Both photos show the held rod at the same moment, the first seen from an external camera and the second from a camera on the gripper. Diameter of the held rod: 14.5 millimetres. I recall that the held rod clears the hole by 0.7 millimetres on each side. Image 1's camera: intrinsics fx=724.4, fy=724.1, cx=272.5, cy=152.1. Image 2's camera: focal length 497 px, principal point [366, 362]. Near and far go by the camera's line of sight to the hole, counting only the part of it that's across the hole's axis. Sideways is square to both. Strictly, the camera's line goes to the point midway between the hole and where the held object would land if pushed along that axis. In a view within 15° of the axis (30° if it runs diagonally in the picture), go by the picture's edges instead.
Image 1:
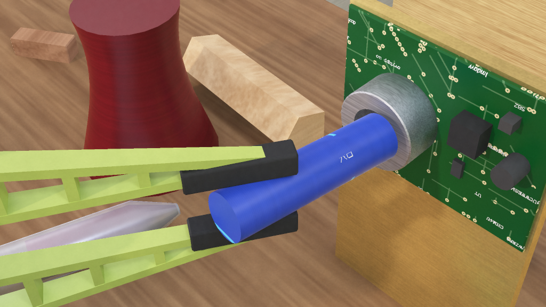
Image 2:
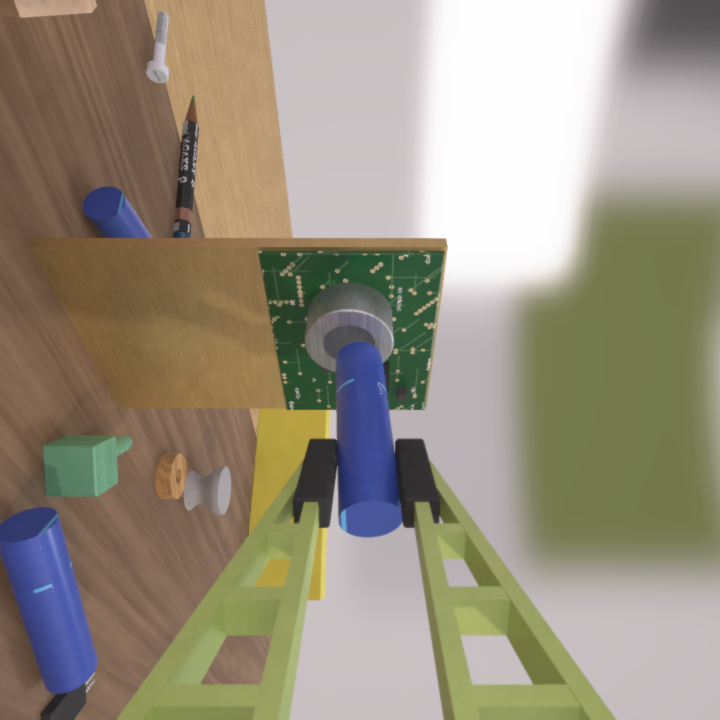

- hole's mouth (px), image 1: [373, 132]
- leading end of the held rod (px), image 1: [379, 136]
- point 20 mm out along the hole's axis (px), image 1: [328, 165]
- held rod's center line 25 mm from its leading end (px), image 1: [315, 170]
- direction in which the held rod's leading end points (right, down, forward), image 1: [0.79, -0.39, 0.48]
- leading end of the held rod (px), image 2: [358, 360]
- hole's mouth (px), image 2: [349, 344]
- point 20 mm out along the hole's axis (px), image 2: [347, 394]
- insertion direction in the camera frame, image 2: [0.00, -0.72, 0.70]
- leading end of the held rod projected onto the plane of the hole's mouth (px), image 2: [358, 354]
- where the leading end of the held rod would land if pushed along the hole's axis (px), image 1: [385, 131]
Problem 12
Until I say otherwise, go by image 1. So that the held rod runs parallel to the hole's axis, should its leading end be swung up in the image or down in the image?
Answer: up
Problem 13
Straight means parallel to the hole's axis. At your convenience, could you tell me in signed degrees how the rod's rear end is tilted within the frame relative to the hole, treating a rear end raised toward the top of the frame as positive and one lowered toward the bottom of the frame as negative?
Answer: +7°
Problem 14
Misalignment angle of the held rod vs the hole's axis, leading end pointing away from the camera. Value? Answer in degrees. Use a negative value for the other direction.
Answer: 0
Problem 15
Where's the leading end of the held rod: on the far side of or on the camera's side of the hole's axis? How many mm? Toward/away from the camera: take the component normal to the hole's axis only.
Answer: 4.8 mm to the camera's side
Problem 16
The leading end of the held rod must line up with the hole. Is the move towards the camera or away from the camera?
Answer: away
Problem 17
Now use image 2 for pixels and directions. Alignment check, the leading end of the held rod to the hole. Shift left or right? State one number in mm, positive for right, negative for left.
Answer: -3.1
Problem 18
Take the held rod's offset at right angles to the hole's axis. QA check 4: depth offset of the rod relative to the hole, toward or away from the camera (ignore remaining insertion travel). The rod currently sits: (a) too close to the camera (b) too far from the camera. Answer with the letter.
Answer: b
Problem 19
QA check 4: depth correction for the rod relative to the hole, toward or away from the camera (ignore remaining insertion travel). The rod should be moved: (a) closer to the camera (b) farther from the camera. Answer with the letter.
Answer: a
